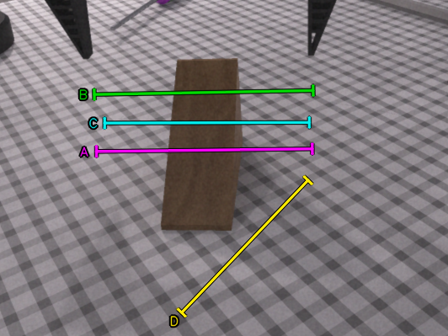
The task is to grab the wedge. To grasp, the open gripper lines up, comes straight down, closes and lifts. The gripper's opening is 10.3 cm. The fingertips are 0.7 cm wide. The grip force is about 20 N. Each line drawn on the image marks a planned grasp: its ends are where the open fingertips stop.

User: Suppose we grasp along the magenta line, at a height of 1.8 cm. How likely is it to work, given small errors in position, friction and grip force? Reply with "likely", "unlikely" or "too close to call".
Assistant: likely
